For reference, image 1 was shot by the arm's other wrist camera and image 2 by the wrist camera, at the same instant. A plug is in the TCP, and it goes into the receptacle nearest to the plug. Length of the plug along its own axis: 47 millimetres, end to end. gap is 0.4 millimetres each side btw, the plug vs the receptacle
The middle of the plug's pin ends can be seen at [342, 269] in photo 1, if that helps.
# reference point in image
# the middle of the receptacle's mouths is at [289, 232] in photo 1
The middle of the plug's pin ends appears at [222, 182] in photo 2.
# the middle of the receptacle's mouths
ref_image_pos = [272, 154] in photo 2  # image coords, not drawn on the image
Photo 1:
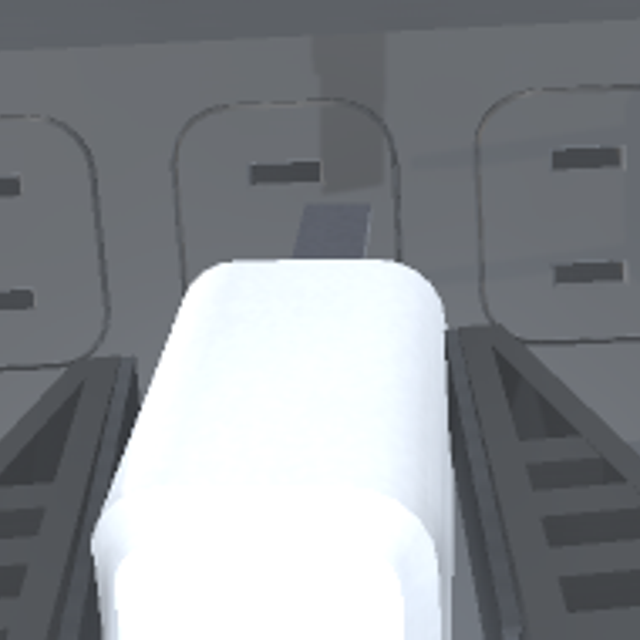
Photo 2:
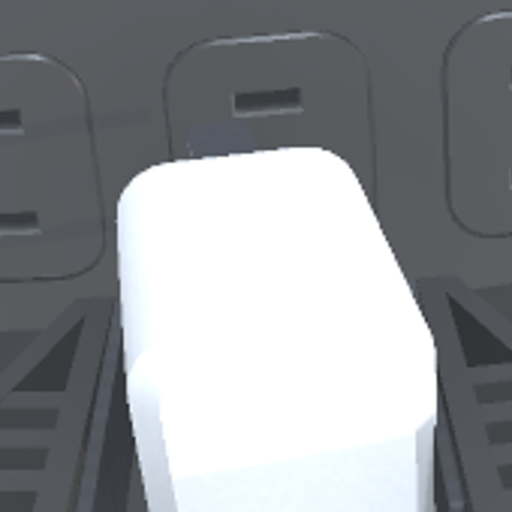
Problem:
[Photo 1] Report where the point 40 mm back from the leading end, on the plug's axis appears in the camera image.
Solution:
[283, 604]

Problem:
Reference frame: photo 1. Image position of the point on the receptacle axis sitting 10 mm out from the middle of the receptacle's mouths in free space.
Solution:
[282, 287]

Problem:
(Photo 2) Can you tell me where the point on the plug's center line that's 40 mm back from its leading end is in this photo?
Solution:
[280, 419]

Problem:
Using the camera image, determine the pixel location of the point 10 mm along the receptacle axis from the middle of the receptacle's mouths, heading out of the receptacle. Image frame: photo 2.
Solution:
[278, 197]

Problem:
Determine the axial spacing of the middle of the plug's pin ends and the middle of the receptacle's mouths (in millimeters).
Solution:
7 mm

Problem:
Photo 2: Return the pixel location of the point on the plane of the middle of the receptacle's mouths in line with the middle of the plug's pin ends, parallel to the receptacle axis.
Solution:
[220, 155]

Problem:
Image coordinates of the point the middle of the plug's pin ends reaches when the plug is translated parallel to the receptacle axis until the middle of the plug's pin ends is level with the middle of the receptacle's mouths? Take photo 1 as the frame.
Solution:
[344, 234]

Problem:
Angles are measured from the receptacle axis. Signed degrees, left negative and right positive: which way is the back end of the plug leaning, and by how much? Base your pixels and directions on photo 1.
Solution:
-4°

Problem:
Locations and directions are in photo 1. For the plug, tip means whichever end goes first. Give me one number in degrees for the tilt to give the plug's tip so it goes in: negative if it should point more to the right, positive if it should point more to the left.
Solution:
+4°

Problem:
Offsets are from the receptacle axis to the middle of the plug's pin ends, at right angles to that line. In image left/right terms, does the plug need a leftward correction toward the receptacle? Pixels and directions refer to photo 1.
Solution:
Yes

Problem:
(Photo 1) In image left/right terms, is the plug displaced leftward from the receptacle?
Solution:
No

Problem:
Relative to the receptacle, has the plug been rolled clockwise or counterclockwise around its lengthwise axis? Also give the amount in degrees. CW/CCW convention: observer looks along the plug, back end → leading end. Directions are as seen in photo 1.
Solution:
0°

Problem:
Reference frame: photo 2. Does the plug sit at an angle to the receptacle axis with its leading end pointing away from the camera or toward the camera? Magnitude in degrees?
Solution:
0°
